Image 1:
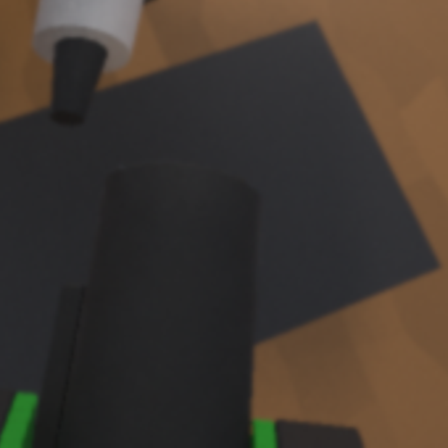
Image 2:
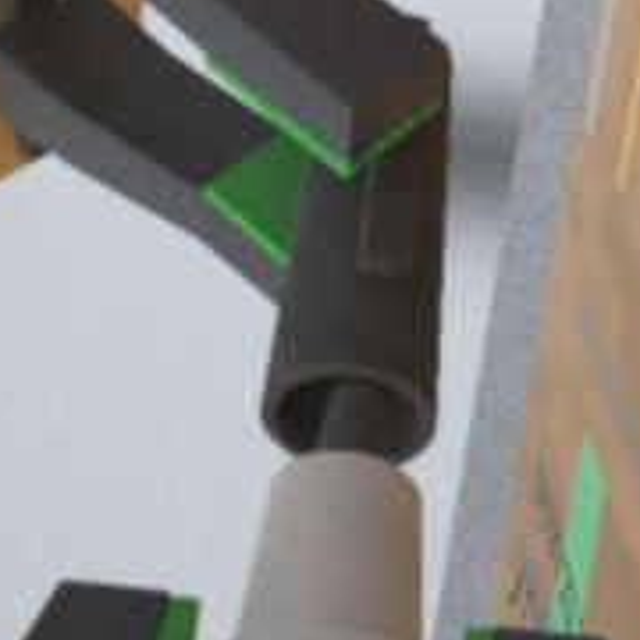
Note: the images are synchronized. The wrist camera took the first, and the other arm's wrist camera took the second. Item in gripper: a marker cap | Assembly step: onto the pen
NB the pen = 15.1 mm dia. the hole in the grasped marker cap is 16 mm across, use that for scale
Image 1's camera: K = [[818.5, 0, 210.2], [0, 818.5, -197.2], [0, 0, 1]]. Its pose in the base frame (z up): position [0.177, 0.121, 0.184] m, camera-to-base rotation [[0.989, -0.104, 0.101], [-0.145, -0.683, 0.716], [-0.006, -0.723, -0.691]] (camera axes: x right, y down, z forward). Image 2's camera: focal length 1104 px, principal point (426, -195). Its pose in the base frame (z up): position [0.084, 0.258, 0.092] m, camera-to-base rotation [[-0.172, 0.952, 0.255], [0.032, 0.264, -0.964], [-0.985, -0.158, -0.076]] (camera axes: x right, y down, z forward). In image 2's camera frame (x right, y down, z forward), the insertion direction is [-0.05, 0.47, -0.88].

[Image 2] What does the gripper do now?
Move the marker cap 1 mm to the right and 16 mm nearer to the camera. Then slide it straight on.
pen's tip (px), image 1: (67, 118)
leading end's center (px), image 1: (182, 191)
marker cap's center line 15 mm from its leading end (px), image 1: (166, 334)
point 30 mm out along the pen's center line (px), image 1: (8, 402)
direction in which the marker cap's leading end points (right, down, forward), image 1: [0.10, -0.72, 0.69]
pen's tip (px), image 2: (356, 396)
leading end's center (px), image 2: (347, 421)
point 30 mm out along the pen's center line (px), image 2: (383, 159)
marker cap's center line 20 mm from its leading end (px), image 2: (366, 265)
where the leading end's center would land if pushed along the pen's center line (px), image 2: (339, 493)
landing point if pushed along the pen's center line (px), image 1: (189, 129)
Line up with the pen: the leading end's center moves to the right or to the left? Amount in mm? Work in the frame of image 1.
16 mm left
